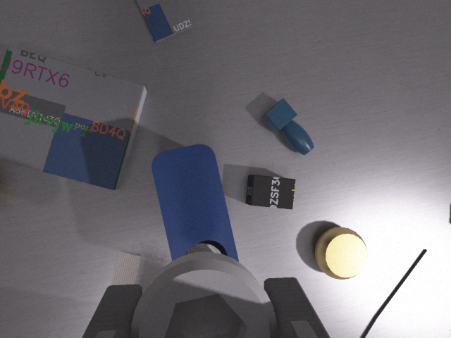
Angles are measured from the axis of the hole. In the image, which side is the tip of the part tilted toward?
Right
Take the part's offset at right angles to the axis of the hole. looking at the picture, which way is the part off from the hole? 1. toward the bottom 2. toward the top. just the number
2
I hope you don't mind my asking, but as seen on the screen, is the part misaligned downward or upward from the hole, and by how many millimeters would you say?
Upward, 3.8 mm
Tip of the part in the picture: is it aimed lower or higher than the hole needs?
lower
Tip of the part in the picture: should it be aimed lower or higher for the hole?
higher
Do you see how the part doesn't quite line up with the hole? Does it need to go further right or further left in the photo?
It needs to go further right.
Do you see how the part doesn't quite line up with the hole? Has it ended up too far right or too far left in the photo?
It's ended up too far left.
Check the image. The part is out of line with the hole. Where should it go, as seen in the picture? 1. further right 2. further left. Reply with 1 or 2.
1
